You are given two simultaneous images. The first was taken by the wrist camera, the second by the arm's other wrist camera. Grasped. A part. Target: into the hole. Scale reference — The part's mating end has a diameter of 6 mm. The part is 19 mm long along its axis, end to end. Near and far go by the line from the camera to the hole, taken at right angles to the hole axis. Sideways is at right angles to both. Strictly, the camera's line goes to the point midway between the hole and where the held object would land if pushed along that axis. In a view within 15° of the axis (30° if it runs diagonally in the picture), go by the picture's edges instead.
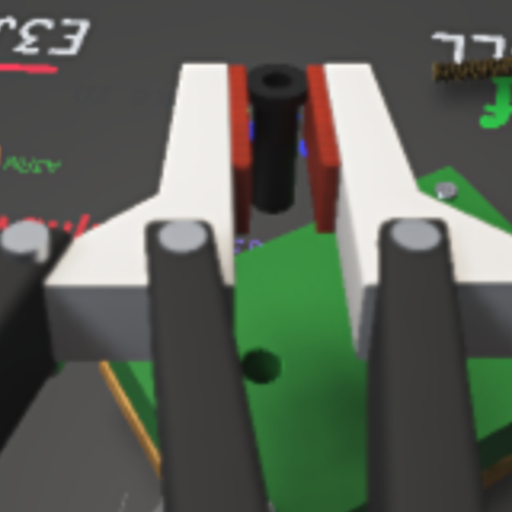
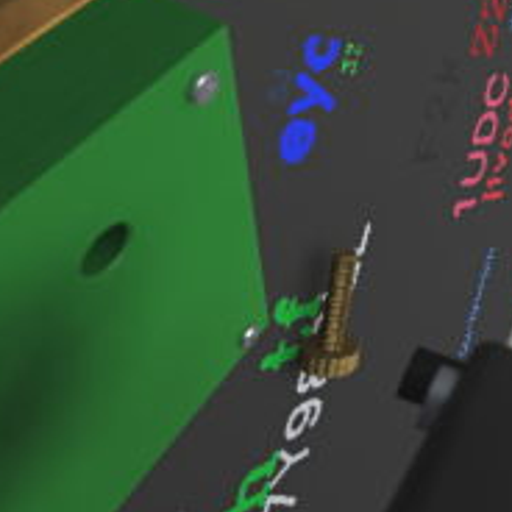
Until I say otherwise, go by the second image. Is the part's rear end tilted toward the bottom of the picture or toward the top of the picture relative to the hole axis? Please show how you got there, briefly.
Tip at (407, 371)
10 mm back along its center line: (490, 399)
If it were straight, that would be at (486, 407)
The difference has a component of 9.1 px toward the top of the picture
At about 9.33 px/mm, that's 9.1 / 9.33 = 1.0 mm
Its rear end leans asin(1.0 / 10) = 6° that way, so its tip points toward the bottom of the picture
Final answer: Up
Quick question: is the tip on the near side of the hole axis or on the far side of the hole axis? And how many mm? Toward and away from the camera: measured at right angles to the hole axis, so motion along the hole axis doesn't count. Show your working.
The second image: tip at (407, 371), hole at (107, 251)
The first image: tip at (272, 199), hole at (261, 365)
Let g be the gap along the axis, d the offset away from the second image's camera, and s the offset downward in the second image
s ≈ -1.7 mm
In the second image it looks 32.5 mm out along the axis: 0.89 g + 0.45 d = 32.5
In the first image it looks -0.4 mm across the axis (right is positive): 0.56 d + 0.83 s = -0.4
Solving: g = 35.6 mm, d = 1.8 mm
Final answer: 1.8 mm to the far side
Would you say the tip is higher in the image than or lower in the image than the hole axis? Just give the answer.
Higher
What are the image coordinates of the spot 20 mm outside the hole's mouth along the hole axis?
(270, 326)
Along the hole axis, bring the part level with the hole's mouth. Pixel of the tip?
(125, 241)
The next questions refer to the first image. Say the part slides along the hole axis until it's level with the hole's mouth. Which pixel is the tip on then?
(260, 351)
